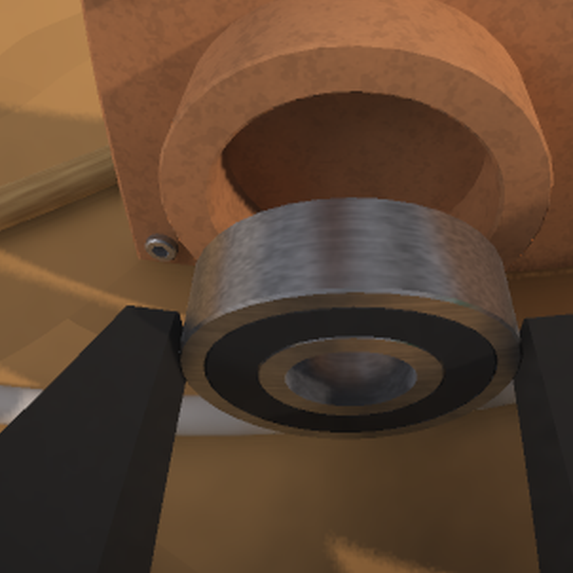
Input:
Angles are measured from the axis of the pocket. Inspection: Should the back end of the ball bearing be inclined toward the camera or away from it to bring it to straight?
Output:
The back end should be inclined 3° toward the camera.
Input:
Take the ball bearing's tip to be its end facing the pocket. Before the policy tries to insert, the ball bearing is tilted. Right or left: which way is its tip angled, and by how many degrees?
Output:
Left, 2 degrees
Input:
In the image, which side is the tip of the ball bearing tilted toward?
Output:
Left
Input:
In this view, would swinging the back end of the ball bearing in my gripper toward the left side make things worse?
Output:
No
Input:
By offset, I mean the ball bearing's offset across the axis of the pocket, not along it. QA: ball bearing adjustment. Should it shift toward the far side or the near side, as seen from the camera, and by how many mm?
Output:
Near side, 3 mm
